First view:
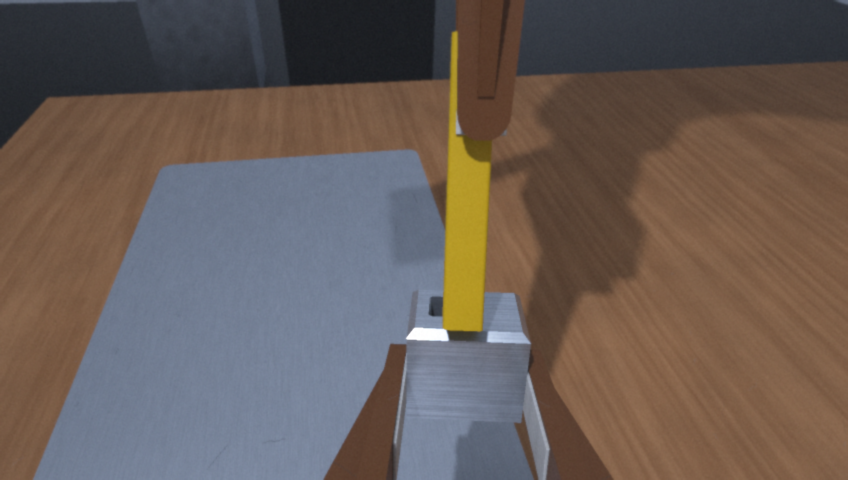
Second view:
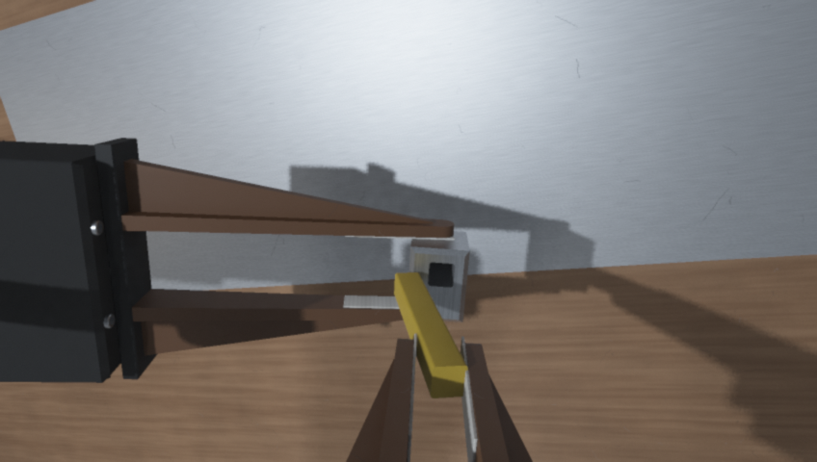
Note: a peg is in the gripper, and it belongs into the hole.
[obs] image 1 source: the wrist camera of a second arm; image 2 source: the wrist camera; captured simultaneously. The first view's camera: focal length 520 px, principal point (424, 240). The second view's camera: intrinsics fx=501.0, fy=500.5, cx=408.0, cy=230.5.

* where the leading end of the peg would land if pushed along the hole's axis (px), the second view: (407, 280)
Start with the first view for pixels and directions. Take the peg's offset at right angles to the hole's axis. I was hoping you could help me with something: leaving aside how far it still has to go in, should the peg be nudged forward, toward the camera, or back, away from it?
back
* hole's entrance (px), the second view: (441, 275)
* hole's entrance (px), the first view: (447, 306)
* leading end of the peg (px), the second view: (406, 284)
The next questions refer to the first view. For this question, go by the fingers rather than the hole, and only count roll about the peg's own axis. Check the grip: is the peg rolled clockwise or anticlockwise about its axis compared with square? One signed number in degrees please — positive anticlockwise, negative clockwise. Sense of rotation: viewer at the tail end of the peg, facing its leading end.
0.0
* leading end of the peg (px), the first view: (462, 323)
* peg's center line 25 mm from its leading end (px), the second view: (420, 316)
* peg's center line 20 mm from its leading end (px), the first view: (465, 233)
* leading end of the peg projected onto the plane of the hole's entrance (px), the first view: (461, 335)
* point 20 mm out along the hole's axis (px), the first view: (450, 230)
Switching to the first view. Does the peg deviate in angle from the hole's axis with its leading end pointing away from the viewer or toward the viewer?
toward
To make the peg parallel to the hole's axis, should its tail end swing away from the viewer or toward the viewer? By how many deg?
13.1 degrees toward
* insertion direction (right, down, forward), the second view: [0.06, -0.29, 0.96]
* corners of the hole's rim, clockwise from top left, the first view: (429, 296), (465, 297), (466, 317), (428, 316)
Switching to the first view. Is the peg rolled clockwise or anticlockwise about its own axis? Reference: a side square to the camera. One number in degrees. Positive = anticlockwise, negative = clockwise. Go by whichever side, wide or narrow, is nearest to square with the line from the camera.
2.9
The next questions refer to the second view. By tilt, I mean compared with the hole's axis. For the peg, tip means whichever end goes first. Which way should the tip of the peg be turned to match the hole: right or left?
Right
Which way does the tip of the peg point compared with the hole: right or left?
Left
